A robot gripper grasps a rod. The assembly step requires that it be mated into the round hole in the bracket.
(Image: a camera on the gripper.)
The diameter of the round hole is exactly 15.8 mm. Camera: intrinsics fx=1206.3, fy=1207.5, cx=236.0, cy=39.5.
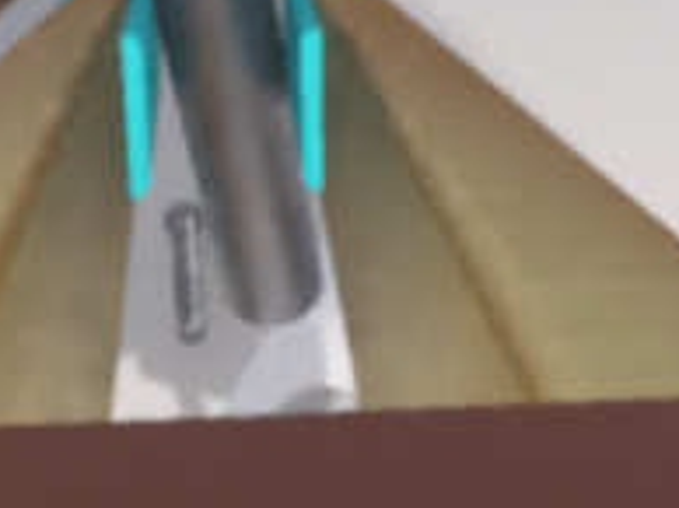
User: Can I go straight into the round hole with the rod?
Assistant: Not yet. Swing the rod's tail end 4° left and 6° to the far side, pivoting on its tip. Shift the rod 0.14 cm to the near side. Then push it straight in.
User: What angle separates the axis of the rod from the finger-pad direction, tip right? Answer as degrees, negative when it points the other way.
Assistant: 8
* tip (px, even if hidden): (274, 291)
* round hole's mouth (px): (318, 416)
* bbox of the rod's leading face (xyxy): [234, 260, 315, 325]
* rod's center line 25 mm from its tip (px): (250, 175)
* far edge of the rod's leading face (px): (265, 262)
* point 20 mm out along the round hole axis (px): (290, 332)
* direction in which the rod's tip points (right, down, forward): [0.15, 0.77, 0.62]
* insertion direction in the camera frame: [0.25, 0.81, 0.54]
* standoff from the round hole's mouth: 2.78 cm
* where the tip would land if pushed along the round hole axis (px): (313, 411)
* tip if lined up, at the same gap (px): (279, 297)
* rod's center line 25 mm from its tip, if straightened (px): (233, 166)
